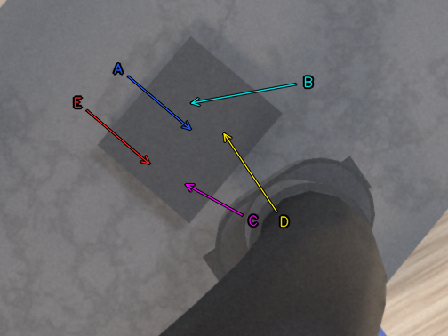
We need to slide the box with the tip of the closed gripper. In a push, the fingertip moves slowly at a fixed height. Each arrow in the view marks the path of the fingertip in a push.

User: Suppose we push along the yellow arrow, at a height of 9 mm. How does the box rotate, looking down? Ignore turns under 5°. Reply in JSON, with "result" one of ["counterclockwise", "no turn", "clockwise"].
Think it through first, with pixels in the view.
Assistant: The push goes from (276, 211) to (224, 133).
In the view, it goes mostly up.
The center of mass is at (191, 130).
The push's line passes right of the center of mass.
Pushing up, right of the center of mass, turns it counterclockwise.
Answer: {"result": "counterclockwise"}
